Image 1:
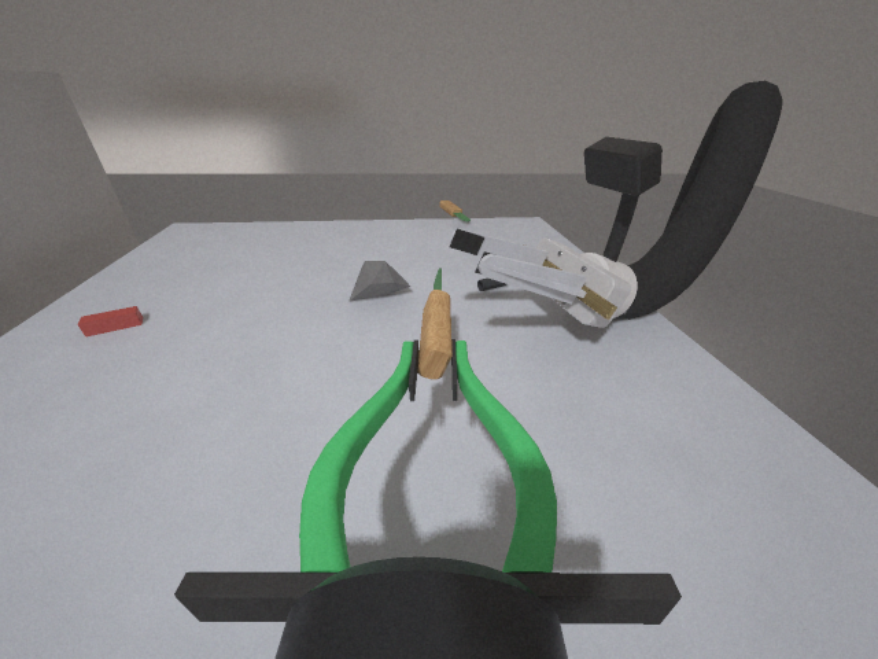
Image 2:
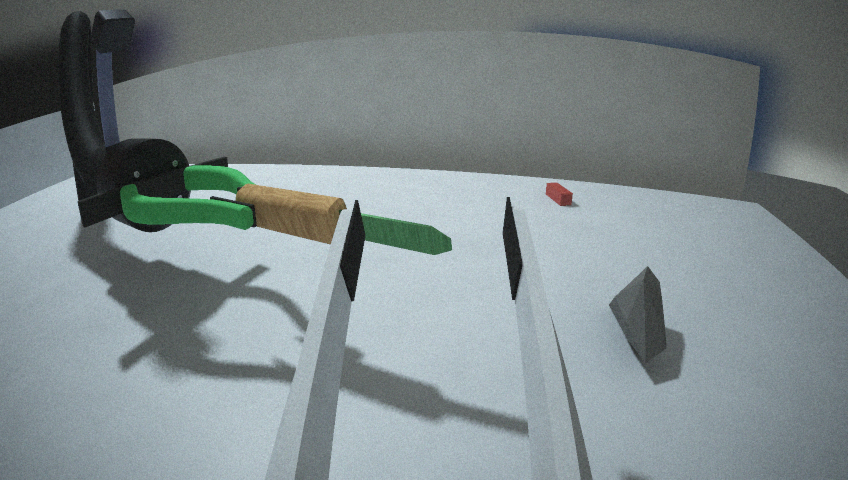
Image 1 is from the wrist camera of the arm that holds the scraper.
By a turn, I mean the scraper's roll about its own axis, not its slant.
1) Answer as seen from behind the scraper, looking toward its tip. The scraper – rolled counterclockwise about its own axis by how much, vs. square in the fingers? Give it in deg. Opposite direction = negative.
-21
